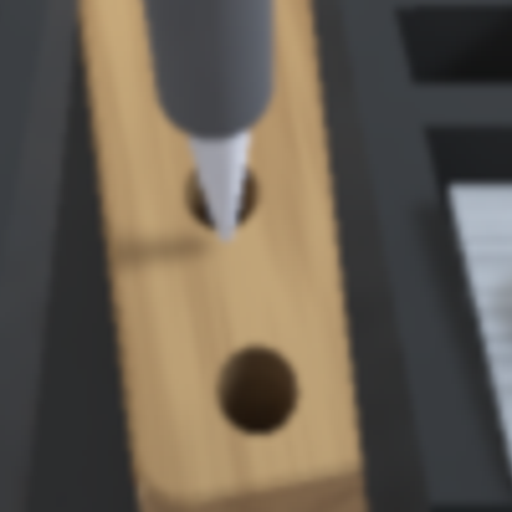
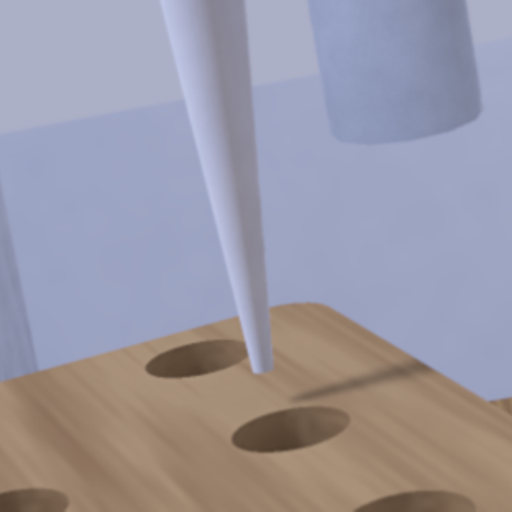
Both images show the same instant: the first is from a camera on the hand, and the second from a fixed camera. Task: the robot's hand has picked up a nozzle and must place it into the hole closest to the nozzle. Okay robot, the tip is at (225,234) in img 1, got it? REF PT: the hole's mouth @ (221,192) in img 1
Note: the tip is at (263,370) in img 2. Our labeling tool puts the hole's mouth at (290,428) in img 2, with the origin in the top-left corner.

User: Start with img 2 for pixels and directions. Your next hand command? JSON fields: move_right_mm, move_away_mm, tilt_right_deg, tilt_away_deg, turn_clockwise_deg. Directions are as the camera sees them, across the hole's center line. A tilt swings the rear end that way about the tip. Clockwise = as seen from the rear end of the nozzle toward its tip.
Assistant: {"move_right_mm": 1.6, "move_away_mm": -7.7, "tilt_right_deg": -1, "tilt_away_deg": -3, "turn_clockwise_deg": 0}
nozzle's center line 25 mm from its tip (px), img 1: (220,167)
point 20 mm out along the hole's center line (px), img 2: (255,228)
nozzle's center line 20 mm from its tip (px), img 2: (231,171)
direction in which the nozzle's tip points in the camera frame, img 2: [0.15, 0.98, 0.16]
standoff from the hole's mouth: 3.7 mm
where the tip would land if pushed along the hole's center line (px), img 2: (269,405)
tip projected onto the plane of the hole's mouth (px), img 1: (225,245)
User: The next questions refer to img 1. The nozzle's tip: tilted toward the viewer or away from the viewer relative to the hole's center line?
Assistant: away
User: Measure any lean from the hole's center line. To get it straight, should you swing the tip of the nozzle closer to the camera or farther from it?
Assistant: closer
